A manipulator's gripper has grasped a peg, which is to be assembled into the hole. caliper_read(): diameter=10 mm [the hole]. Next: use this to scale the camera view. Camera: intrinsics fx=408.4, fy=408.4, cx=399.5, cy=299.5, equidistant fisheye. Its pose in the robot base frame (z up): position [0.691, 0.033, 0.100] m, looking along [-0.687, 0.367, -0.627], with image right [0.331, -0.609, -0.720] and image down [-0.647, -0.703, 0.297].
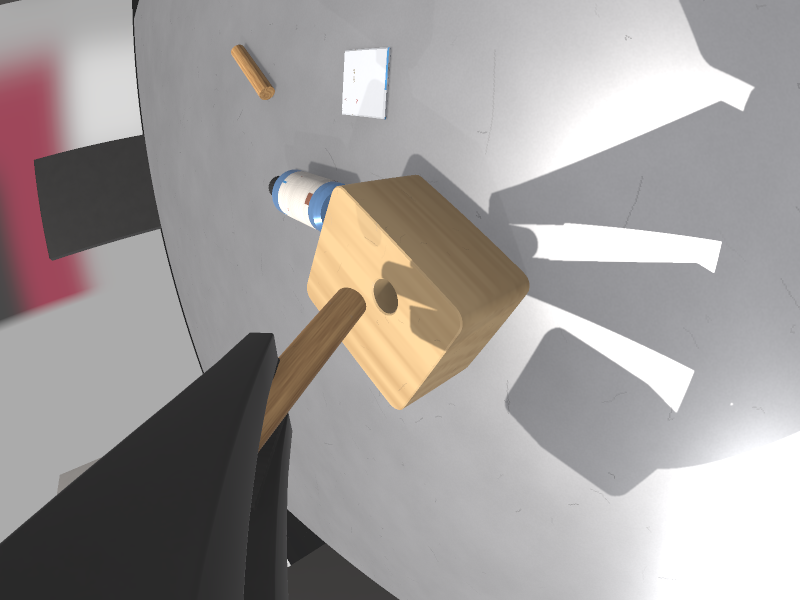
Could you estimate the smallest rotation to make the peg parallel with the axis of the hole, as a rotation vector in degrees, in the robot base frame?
[-25, -2, 0]
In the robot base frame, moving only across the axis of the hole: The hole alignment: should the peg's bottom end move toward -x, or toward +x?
-x
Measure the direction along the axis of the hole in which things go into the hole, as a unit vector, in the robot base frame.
[0.00, 0.00, -1.00]
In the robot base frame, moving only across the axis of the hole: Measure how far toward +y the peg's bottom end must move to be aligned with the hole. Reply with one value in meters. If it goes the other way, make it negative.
+0.001
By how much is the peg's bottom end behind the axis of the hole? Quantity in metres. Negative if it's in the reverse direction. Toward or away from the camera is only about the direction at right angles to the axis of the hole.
-0.004
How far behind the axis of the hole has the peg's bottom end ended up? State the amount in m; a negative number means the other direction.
-0.004
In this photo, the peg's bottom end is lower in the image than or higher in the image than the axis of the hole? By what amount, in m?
Higher, 0.002 m
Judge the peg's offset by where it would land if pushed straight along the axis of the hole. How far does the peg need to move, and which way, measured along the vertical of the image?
2 mm toward the bottom
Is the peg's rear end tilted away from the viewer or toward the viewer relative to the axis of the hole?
Toward
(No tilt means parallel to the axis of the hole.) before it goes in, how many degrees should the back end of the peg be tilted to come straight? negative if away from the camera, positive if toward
-15°
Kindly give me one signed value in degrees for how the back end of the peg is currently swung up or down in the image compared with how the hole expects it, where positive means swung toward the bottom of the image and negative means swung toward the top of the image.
+21°
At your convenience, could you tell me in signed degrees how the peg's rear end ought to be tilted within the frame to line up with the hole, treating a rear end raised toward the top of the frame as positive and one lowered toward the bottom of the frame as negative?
+21°
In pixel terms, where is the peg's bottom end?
[350, 301]
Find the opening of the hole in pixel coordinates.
[384, 296]
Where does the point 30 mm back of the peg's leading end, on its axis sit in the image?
[281, 386]
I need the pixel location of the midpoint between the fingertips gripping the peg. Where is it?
[272, 382]
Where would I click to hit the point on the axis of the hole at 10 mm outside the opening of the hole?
[355, 308]
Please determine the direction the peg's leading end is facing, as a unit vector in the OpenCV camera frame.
[0.38, -0.55, 0.75]
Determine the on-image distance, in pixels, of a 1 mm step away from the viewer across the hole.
2.2
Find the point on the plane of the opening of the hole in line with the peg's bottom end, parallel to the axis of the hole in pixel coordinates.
[391, 286]
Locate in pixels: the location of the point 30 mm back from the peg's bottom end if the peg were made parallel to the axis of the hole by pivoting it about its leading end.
[239, 344]
